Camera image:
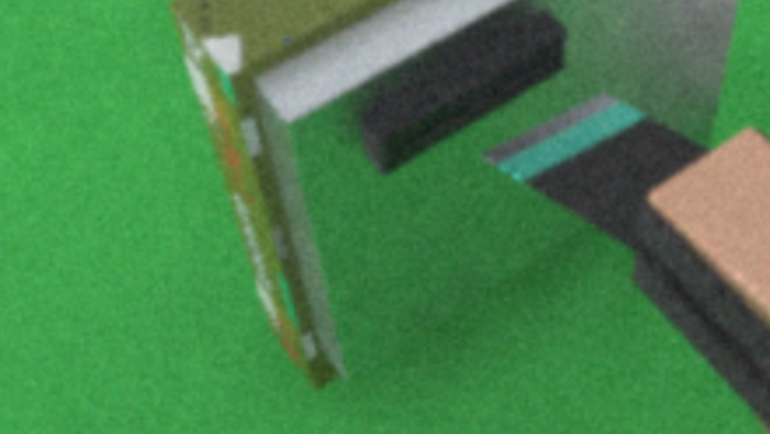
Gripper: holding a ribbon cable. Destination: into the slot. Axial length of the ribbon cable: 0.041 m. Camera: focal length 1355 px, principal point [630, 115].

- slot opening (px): [478, 102]
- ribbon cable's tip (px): [544, 123]
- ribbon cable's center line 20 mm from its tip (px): [633, 174]
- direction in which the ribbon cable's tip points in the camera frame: [-0.66, -0.35, 0.67]
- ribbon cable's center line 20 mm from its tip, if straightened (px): [630, 214]
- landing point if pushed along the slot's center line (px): [534, 113]
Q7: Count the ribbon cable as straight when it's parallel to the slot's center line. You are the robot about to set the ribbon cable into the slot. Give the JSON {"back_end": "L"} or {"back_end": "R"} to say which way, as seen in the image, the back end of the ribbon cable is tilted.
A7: {"back_end": "R"}
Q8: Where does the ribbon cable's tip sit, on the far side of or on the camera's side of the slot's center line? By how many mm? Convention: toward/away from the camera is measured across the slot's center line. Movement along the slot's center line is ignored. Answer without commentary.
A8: far side, 13.5 mm
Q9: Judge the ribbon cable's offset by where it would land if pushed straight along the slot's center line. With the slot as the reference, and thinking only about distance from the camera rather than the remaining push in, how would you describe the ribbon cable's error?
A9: Further from the camera than the target
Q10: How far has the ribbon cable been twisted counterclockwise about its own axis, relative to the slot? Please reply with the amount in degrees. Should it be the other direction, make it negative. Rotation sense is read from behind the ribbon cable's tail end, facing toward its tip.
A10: -9
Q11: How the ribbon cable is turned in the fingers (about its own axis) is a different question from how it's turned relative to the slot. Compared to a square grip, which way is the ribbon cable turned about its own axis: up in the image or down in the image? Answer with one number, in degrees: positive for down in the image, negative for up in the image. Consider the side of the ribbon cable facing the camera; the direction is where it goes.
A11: -10
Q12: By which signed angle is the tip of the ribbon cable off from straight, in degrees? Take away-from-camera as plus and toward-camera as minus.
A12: +19°
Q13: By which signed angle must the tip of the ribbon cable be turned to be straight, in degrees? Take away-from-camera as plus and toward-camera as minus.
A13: -19°
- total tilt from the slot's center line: 22°
